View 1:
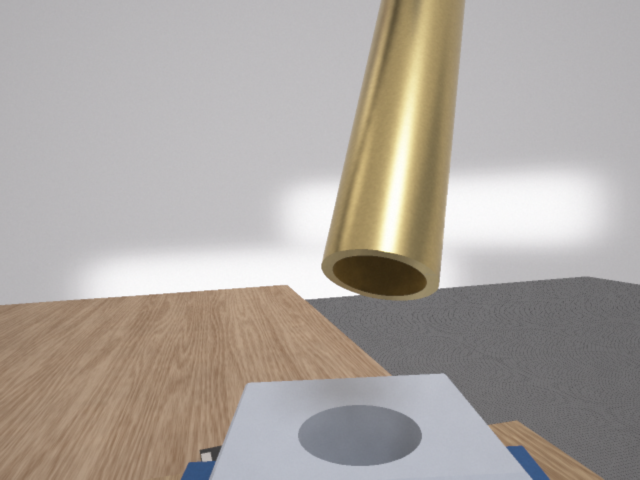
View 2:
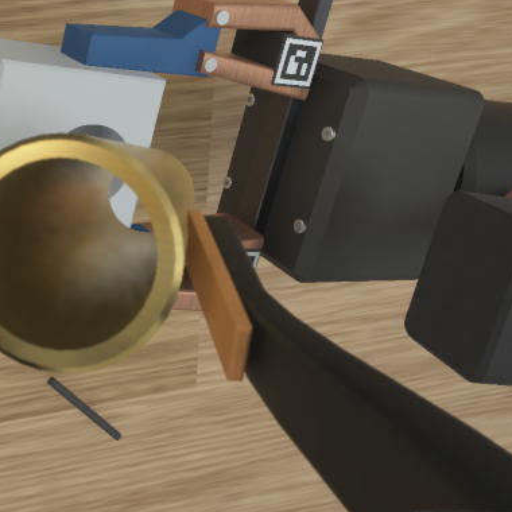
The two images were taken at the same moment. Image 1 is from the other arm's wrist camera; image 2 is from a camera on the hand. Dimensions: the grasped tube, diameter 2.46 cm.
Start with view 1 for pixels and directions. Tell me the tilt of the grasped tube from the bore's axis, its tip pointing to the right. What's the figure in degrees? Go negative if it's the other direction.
-11
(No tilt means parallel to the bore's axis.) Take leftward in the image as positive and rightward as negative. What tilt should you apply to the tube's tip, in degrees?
-11°
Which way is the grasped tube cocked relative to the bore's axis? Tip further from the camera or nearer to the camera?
Nearer
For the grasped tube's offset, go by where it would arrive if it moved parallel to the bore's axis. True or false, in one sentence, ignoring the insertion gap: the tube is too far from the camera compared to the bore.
False, it is not too far from the camera.
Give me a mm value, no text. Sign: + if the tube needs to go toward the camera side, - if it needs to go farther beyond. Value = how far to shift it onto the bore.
-2.6
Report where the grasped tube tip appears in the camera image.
(378, 277)
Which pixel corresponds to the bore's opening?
(359, 431)
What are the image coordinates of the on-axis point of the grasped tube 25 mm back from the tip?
(394, 180)
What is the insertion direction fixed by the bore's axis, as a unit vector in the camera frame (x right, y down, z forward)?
[0.04, 1.00, 0.06]
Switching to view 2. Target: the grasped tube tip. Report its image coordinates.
(146, 194)
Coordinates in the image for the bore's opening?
(88, 166)
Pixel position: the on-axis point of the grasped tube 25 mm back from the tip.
(139, 199)
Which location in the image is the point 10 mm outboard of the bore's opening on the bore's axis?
(99, 178)
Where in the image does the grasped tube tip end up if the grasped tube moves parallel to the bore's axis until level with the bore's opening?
(101, 152)
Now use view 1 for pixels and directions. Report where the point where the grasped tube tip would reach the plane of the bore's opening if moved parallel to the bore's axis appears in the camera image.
(384, 437)
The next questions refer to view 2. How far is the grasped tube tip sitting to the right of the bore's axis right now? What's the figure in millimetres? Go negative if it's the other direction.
4.0
